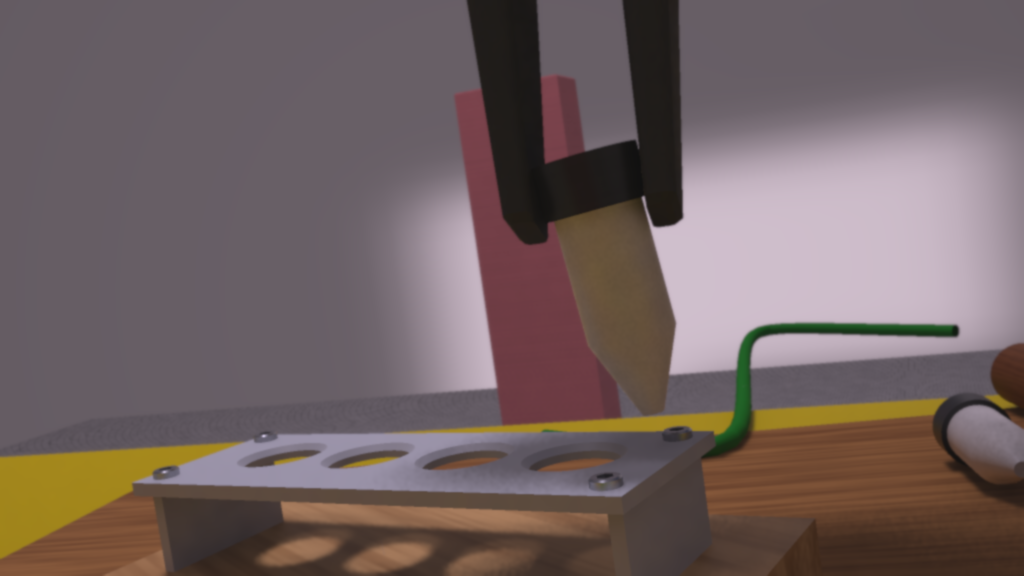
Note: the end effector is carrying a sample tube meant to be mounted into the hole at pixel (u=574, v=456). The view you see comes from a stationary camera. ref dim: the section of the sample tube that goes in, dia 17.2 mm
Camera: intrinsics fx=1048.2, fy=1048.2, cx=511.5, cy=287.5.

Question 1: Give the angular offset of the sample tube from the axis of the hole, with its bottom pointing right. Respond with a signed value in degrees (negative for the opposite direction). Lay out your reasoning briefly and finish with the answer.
Bottom at (653, 412)
50 mm back along its center line: (583, 157)
If it were straight, that would be at (618, 150)
The difference has a component of 34.9 px left
At about 5.37 px/mm, that's 34.9 / 5.37 = 6.5 mm
Its top leans asin(6.5 / 50) = 7° that way, so its bottom points right
Final answer: 7

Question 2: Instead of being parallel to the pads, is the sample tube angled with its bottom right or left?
right

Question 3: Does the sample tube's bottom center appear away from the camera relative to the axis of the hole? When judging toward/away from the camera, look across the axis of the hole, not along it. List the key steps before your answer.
Bottom at (653, 412), hole at (574, 456)
Gap along the axis ≈ 7.8 mm
Pushed straight in, it lands at (658, 452)
Its miss has a component of 6.8 px toward the camera
Scale that way ≈ 1.27 px/mm
Offset = 6.8 / 1.27 = 5.4 mm
Final answer: no

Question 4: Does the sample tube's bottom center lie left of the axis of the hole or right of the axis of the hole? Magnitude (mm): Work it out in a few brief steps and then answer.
Bottom at (653, 412), hole at (574, 456)
Gap along the axis ≈ 7.8 mm
Pushed straight in, it lands at (658, 452)
Its miss has a component of 84.5 px right
Scale that way ≈ 5.17 px/mm
Offset = 84.5 / 5.17 = 16.3 mm
Final answer: right, 16.3 mm

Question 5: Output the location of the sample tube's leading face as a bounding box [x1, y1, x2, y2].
[642, 408, 664, 415]

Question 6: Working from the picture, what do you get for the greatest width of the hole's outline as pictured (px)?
93 px

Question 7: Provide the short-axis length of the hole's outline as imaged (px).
23 px

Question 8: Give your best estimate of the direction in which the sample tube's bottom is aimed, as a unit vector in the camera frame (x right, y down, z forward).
[0.27, 0.96, 0.05]

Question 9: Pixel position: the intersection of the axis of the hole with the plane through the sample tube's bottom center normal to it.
(568, 417)

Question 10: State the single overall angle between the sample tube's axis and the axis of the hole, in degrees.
8°
